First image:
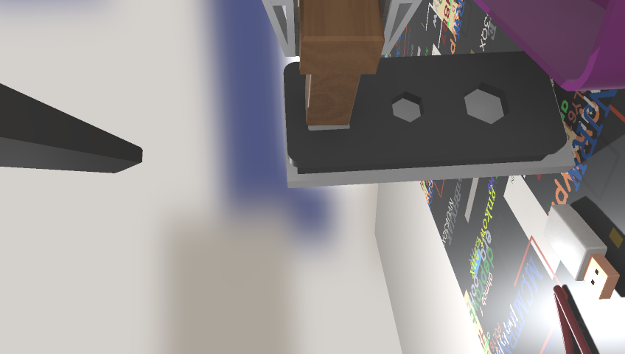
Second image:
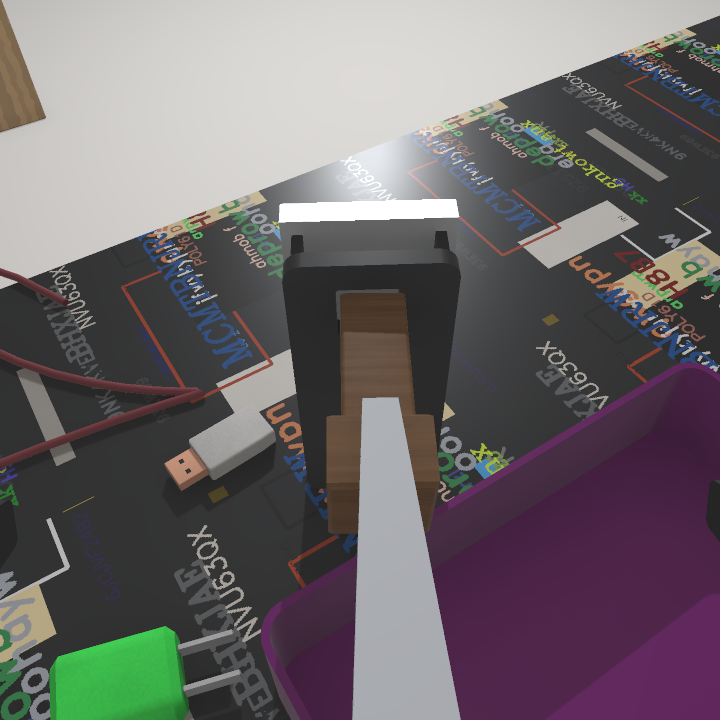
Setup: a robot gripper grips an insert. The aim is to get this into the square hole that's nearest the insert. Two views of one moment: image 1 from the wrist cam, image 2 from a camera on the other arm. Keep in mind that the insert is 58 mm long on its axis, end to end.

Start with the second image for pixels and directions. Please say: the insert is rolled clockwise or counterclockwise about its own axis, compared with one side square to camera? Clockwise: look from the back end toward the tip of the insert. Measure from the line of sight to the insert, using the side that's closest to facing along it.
Clockwise
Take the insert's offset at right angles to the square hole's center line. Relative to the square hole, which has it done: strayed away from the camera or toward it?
toward
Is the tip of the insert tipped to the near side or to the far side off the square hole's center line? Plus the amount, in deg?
1.9 degrees to the near side
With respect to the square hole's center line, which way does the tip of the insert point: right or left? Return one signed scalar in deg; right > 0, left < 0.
0.3
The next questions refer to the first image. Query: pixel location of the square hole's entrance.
[328, 110]
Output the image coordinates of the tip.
[326, 108]
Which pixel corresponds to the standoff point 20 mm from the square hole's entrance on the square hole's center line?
[330, 82]
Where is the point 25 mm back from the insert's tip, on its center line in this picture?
[331, 71]
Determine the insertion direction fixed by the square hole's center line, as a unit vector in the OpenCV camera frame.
[-0.01, 0.37, 0.93]
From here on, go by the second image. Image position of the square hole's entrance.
[368, 312]
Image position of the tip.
[371, 311]
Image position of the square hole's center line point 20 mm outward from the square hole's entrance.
[371, 370]
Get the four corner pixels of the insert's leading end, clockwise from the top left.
[344, 293], [400, 292], [397, 329], [344, 329]
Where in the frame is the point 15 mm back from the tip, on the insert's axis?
[373, 356]
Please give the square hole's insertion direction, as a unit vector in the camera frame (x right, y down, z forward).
[-0.03, -0.77, 0.64]
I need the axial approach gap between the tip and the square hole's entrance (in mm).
0
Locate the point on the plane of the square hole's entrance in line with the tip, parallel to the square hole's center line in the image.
[371, 310]
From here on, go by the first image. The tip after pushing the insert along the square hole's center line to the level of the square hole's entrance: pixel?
[326, 108]
